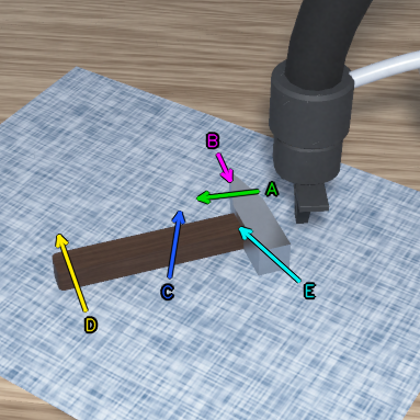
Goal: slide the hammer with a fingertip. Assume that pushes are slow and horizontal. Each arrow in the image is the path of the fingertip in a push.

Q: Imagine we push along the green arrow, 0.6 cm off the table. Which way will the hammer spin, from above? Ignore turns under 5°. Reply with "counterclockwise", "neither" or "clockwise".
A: counterclockwise
